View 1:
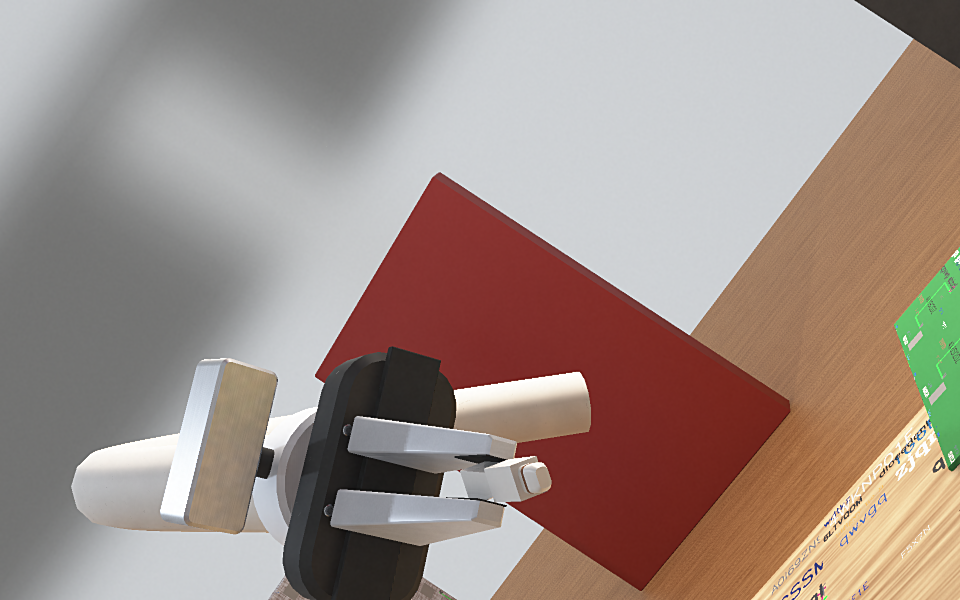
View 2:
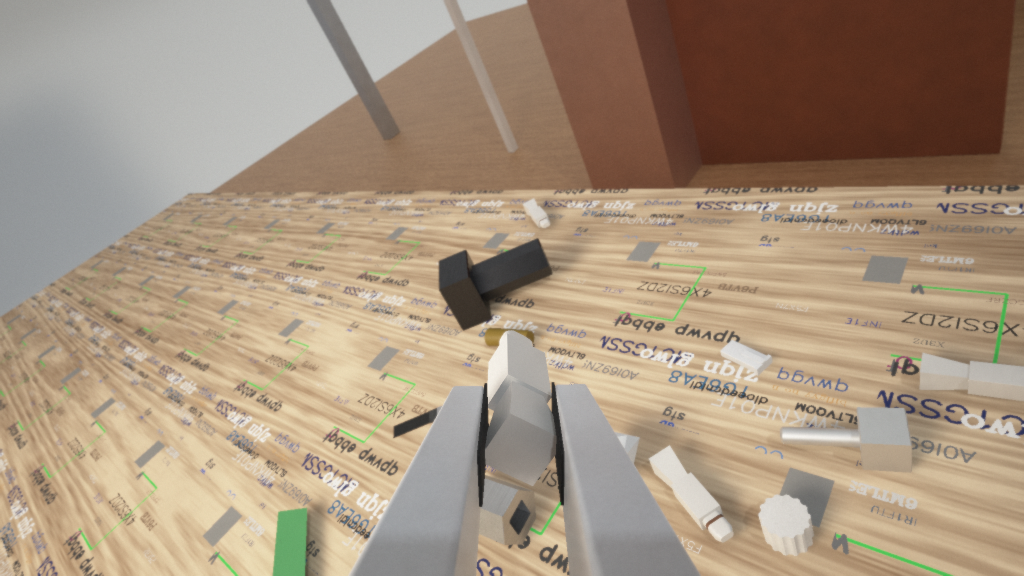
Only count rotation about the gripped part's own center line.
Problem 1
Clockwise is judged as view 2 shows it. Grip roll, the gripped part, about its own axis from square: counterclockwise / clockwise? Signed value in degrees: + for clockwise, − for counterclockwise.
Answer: 31
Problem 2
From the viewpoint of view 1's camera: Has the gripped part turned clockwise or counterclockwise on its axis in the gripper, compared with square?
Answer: counterclockwise
